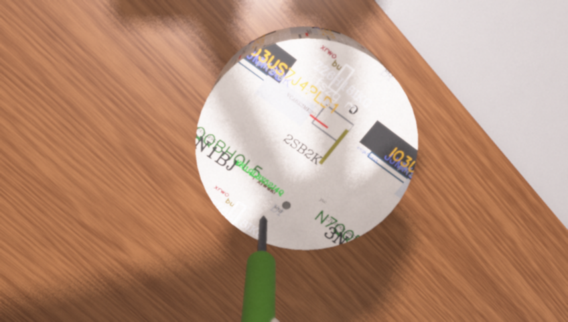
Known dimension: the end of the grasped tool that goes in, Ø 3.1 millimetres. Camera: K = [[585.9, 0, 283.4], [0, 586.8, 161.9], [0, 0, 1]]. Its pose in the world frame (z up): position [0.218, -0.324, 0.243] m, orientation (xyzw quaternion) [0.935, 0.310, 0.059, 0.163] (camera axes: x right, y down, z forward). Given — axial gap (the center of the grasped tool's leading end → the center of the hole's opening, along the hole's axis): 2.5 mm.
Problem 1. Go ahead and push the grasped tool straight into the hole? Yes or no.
No. Shift the grasped tool 8.7 mm right and 3.4 mm towards the camera. Then guide it straight in.
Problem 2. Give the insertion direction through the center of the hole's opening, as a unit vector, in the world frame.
[0.00, 0.00, -1.00]
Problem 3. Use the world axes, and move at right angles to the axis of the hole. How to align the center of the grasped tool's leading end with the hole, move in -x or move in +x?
+x
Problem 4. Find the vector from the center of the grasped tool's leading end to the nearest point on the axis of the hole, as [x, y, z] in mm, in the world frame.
[5.1, 7.9, 0.0]
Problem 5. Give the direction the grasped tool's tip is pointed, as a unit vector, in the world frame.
[0.00, 0.00, -1.00]
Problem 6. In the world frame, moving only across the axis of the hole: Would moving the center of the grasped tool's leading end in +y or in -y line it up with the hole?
+y
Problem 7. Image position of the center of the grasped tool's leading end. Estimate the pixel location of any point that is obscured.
[263, 215]
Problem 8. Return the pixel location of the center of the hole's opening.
[286, 205]
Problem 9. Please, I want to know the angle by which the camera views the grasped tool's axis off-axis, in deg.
25
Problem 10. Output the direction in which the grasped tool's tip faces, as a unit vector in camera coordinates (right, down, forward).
[-0.01, -0.34, 0.94]
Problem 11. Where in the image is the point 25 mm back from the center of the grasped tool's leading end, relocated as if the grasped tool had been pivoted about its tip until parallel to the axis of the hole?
[261, 246]
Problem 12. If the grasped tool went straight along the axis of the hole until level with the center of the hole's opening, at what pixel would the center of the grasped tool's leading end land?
[263, 213]
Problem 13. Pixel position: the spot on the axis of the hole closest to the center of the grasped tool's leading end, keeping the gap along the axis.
[286, 208]
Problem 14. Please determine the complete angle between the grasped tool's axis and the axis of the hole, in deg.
0
